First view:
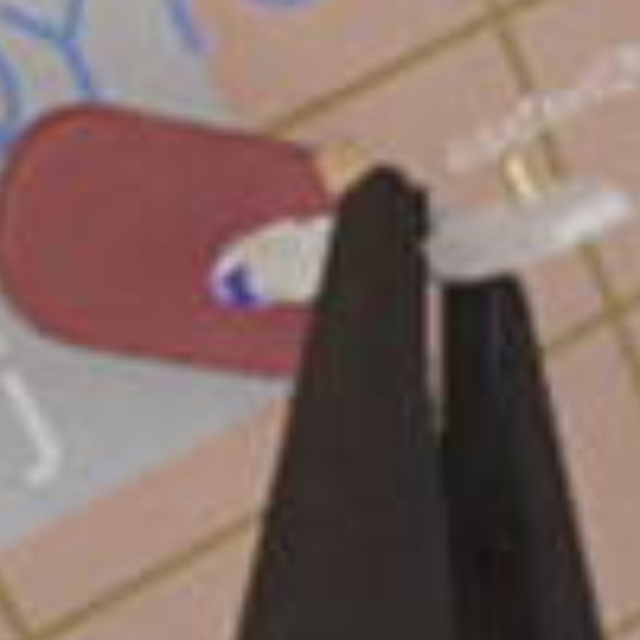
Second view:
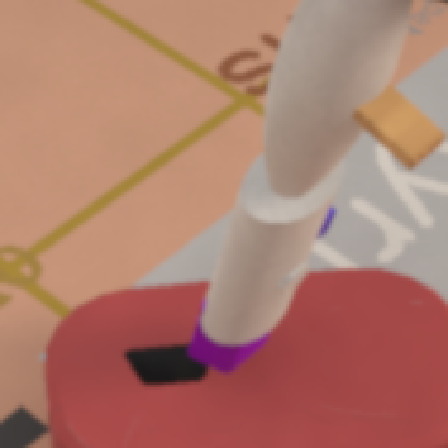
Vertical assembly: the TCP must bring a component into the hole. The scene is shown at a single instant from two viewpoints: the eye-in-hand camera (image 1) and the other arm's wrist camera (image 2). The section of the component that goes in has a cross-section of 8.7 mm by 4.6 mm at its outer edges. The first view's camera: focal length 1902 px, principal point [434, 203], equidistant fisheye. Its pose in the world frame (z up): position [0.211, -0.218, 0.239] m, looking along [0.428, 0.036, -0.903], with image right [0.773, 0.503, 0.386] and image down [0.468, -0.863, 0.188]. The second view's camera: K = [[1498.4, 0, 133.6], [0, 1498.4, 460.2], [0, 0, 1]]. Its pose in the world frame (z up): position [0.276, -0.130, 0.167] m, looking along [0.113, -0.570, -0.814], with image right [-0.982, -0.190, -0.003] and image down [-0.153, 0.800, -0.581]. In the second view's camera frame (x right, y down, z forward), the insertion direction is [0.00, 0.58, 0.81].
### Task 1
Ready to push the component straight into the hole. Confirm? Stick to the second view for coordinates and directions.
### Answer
Not yet. Tilt the component's rear end 7° left and 13° farther from the camera, pivoting on its leading end. Turn it 37° clockwise, as seen from its rear end. Shift the component 6.1 mm left and 1.0 mm closer to the camera. Then guide it straight in.
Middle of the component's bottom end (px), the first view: [237, 270]
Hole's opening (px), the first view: [282, 275]
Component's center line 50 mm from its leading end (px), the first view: [401, 246]
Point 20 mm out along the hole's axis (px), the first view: [346, 320]
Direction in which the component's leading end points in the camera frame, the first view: [-0.37, 0.07, 0.93]
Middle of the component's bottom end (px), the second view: [231, 344]
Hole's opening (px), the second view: [170, 364]
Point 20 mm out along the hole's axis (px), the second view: [174, 225]
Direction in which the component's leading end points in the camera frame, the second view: [-0.10, 0.37, 0.92]
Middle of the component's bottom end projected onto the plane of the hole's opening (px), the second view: [230, 359]
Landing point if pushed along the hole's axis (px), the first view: [230, 265]
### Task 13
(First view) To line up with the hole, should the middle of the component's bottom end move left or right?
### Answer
Right
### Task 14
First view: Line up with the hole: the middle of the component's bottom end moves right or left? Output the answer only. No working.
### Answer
Right
